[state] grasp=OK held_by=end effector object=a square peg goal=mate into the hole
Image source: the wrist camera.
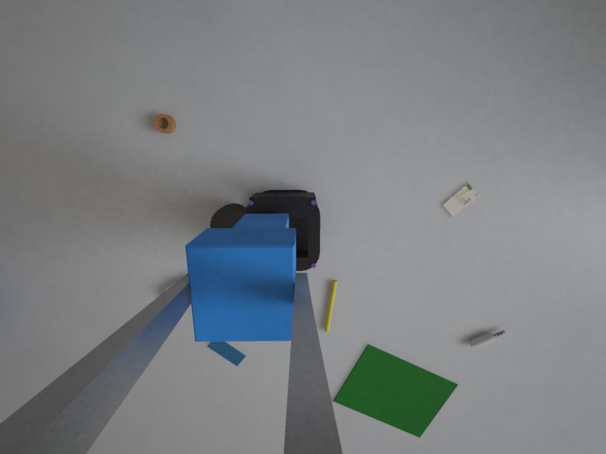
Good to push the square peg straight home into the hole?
Not yet. Move the square peg 16 mm right. Then slide it straight in.

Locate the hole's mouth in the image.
(287, 238)

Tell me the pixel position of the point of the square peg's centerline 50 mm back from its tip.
(259, 253)

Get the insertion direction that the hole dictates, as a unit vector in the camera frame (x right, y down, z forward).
[0.00, -0.23, 0.97]

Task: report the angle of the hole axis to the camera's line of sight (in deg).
16°

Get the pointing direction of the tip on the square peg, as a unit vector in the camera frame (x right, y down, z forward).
[-0.01, -0.24, 0.97]

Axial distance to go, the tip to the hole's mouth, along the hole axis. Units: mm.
Hard to tell from this far: about 0 to 15 mm. A closer look would help.

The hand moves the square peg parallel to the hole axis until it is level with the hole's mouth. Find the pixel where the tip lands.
(268, 232)
